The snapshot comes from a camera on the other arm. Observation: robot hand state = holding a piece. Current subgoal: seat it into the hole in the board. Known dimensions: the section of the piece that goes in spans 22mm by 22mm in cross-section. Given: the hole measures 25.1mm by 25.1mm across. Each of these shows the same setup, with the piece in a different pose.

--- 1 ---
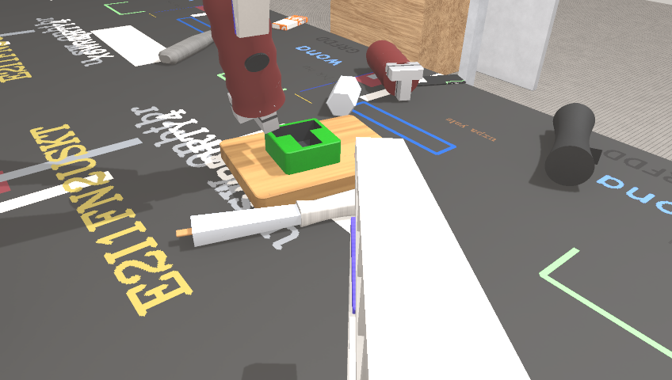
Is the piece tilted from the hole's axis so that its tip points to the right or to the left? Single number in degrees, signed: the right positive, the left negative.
7
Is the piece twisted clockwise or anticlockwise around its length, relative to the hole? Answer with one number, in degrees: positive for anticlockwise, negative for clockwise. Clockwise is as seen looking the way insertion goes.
1
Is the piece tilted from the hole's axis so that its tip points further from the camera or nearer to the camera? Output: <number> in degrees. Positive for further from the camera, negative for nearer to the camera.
13

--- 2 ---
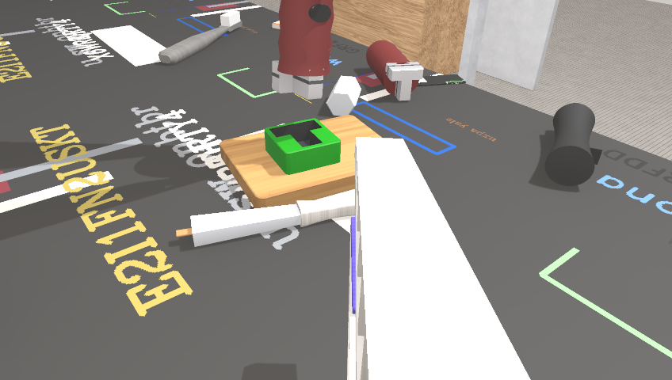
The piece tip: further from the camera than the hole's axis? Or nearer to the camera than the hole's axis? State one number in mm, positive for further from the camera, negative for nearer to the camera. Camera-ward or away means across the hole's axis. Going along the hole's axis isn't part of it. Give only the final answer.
4.3
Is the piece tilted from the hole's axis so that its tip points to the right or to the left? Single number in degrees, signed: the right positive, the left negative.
-3
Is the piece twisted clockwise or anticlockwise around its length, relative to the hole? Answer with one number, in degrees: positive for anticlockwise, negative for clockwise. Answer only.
6
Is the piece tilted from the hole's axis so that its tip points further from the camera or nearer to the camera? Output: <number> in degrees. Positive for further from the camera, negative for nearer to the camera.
-8

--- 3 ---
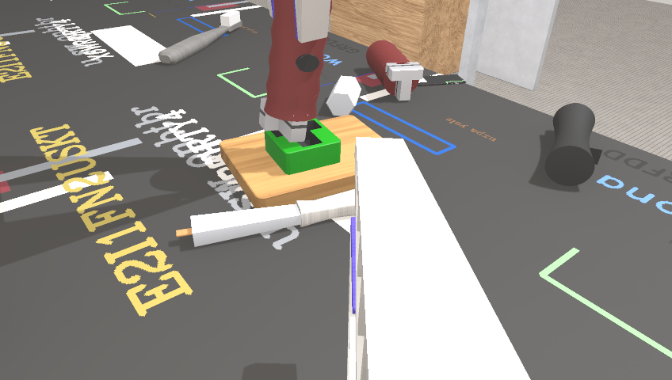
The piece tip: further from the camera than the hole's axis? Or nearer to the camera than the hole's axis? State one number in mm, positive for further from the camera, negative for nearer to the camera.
-3.2
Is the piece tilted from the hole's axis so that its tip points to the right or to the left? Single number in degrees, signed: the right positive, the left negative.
-8
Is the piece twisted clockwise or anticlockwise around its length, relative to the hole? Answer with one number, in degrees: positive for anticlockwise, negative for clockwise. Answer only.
0
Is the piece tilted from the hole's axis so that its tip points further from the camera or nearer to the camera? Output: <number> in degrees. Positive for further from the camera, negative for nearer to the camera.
-3

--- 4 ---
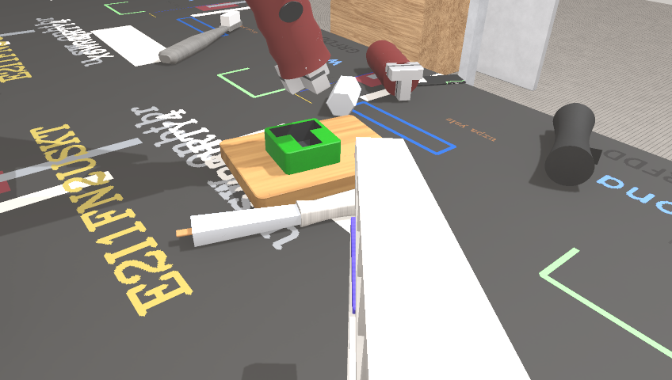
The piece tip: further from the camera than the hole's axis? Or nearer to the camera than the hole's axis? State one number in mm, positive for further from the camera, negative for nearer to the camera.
3.7
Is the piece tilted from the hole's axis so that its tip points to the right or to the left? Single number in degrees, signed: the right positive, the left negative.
22
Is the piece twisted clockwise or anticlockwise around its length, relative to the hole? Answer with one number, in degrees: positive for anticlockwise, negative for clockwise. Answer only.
0
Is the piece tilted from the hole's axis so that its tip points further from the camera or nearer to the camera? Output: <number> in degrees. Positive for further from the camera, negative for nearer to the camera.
2

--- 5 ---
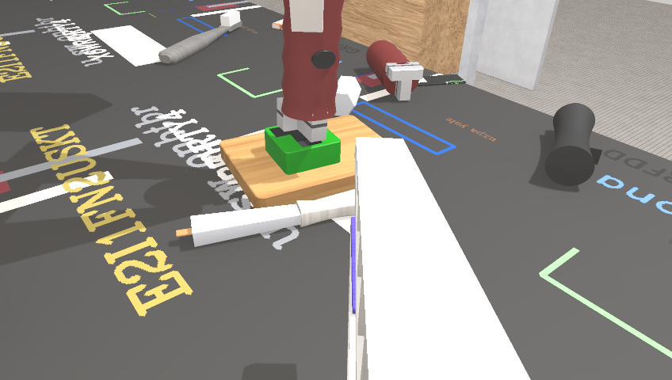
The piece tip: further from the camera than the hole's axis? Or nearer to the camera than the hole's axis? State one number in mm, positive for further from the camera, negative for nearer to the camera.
-11.6
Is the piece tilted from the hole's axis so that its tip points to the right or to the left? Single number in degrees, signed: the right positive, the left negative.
-3
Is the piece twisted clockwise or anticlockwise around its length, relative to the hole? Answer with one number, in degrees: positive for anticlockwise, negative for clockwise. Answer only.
1
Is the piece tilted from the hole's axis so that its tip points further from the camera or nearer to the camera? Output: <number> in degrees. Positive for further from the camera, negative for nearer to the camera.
0

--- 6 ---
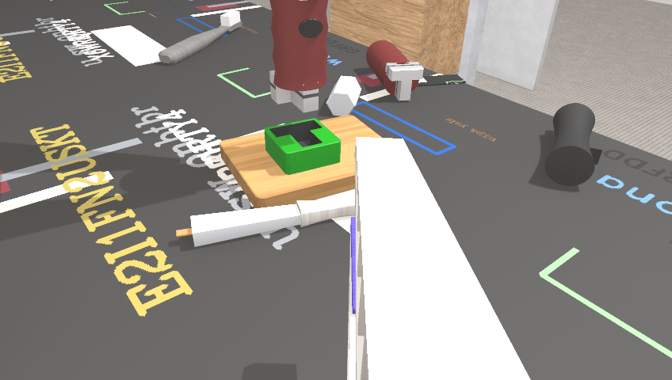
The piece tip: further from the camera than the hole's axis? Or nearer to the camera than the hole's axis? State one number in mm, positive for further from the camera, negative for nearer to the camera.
0.0
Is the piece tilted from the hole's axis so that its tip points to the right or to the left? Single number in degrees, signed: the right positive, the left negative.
0
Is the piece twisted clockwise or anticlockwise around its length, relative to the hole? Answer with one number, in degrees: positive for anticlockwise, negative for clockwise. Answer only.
0
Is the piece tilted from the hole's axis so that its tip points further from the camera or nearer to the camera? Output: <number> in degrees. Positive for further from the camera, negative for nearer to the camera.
0

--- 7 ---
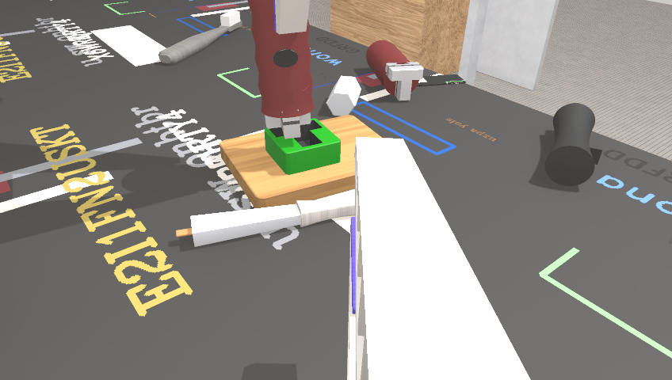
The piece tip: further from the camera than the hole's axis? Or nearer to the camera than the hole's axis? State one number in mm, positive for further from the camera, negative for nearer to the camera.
-2.4
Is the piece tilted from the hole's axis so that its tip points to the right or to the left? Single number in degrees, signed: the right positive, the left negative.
3
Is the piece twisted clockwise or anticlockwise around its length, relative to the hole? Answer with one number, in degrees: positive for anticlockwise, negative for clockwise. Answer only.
-16
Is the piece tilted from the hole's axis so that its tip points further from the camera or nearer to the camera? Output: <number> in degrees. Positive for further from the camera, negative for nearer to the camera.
-2

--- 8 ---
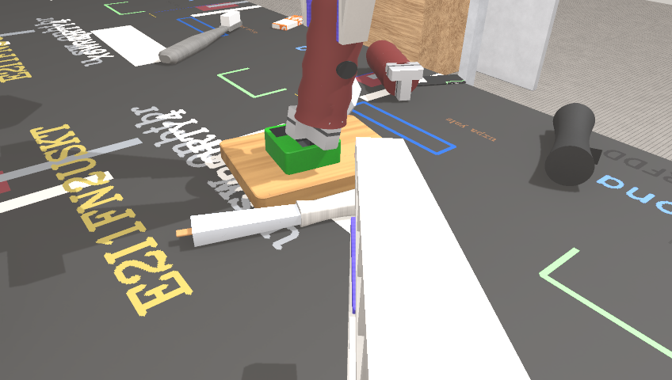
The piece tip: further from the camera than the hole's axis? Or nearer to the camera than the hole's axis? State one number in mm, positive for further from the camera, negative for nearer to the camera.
-10.4
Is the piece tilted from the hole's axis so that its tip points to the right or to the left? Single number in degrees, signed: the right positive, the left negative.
-10
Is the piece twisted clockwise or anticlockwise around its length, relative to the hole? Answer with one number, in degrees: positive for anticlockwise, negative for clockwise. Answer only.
10
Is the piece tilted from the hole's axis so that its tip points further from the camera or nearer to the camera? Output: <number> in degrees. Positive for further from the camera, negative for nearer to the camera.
-5
